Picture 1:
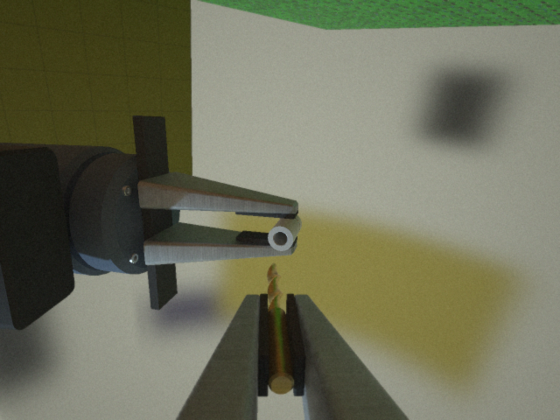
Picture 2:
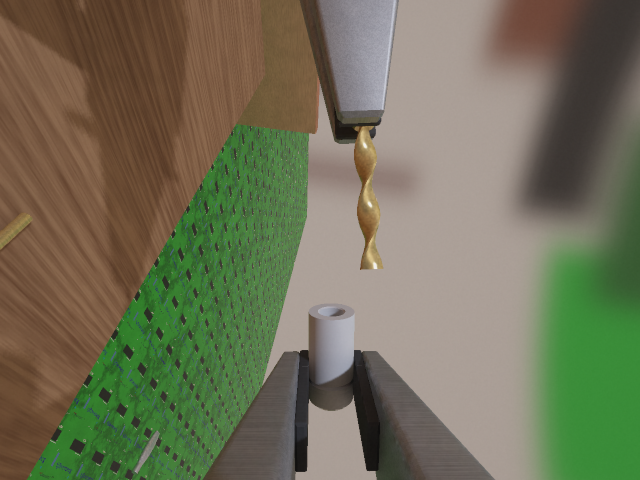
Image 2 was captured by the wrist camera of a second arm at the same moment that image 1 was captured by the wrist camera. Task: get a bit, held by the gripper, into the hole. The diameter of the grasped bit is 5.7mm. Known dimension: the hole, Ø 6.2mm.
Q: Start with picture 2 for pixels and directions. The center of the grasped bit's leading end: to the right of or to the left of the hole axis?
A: Right

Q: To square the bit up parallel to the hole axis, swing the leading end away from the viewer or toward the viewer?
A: Away

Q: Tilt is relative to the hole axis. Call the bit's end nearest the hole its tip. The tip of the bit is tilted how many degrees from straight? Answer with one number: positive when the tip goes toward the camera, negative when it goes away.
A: +15°

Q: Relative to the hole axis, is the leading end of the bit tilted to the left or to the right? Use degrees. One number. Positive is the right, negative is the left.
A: +4

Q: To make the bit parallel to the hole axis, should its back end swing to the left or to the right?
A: Right
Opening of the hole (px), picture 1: [280, 238]
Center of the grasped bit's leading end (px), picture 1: [273, 269]
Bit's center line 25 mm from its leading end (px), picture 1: [275, 298]
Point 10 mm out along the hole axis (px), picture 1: [274, 246]
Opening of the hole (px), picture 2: [331, 311]
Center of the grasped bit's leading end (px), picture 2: [371, 269]
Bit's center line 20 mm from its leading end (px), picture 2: [367, 188]
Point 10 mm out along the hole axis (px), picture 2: [331, 272]
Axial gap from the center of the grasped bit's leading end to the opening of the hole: 10.8 mm
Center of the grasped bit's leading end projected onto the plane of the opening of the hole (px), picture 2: [370, 311]
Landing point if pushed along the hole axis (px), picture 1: [279, 259]

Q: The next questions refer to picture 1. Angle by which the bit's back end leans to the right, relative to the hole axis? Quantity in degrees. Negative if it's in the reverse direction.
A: +16

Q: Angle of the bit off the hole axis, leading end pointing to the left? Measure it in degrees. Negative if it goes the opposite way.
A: +16

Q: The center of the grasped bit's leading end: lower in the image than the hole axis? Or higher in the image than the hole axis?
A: Lower
